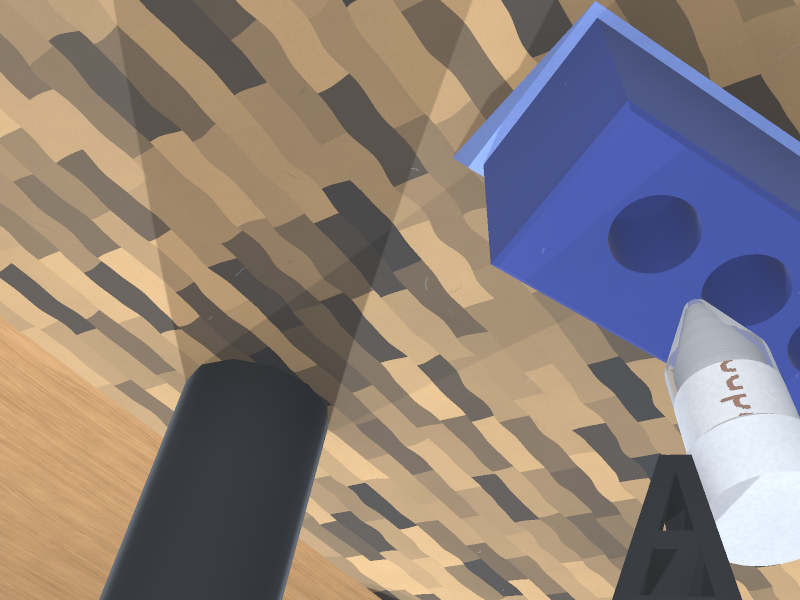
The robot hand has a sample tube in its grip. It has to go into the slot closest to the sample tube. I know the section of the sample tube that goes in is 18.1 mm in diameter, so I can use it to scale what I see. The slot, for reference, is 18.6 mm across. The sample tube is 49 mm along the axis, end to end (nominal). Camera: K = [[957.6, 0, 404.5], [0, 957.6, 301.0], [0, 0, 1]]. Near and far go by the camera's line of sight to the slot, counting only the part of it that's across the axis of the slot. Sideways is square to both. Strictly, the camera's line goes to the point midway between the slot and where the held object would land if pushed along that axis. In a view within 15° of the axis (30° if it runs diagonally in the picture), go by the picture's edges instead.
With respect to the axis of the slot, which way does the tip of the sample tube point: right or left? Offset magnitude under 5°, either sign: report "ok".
ok

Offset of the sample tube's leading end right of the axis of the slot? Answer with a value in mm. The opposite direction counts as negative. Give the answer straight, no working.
2.7

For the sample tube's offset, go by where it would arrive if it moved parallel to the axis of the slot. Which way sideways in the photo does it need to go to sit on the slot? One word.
left

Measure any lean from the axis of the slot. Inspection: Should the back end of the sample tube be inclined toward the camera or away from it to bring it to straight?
The back end should be inclined 3° toward the camera.

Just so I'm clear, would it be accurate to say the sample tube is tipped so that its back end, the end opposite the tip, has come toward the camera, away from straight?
No

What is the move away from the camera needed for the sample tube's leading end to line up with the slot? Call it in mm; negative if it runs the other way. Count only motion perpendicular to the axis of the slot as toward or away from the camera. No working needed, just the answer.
-5.2

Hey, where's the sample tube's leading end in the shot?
(695, 308)

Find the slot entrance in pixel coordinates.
(654, 235)

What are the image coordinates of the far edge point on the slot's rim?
(667, 270)

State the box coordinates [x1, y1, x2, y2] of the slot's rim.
[608, 194, 701, 273]

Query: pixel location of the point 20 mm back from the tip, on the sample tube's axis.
(723, 382)

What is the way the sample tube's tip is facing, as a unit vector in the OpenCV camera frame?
[0.01, -0.62, 0.78]

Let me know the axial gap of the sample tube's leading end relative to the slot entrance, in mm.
19.8 mm

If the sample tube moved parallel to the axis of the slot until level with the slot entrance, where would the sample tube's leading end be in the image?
(675, 250)
